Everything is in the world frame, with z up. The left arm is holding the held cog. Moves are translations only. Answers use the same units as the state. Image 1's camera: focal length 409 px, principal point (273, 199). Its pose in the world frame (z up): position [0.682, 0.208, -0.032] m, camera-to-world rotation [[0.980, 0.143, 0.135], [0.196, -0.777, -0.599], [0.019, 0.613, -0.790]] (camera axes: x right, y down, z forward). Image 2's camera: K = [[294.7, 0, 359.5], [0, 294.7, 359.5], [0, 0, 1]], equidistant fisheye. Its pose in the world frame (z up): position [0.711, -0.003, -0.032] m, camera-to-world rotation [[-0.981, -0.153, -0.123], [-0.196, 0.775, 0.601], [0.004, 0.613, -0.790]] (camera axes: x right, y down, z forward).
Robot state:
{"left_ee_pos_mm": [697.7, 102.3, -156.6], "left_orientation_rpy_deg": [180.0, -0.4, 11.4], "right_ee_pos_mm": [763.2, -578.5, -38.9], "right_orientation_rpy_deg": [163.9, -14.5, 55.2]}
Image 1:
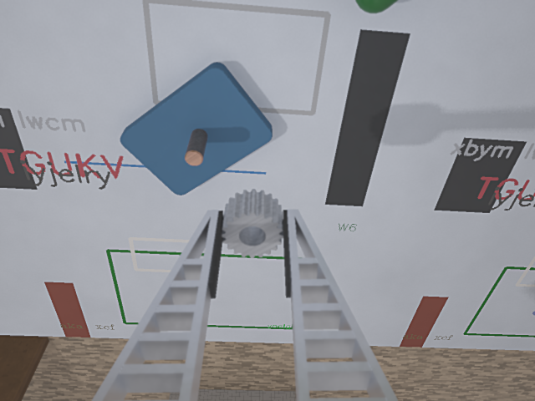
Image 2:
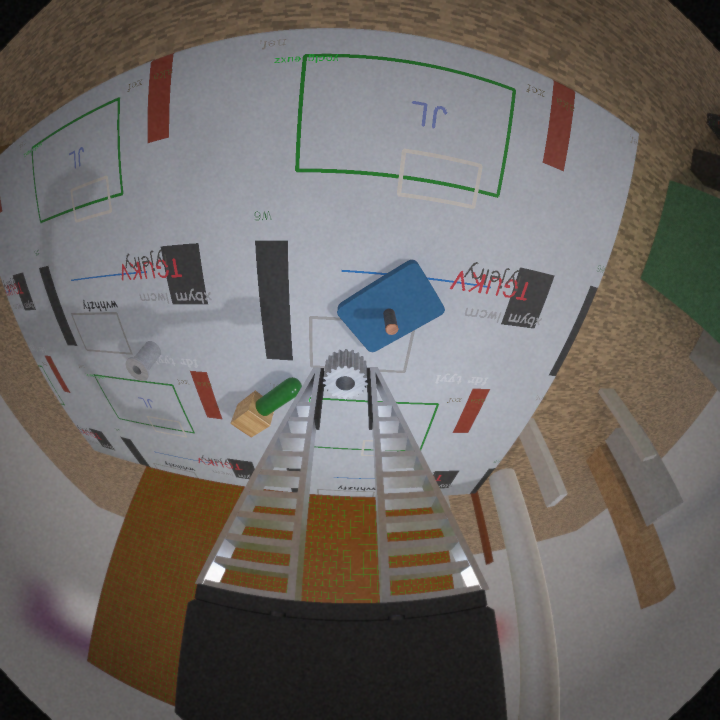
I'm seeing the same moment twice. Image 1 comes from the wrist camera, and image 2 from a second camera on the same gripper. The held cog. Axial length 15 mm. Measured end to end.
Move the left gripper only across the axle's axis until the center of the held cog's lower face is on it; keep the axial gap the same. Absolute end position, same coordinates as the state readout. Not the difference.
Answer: [668.2, 97.3, -156.6]
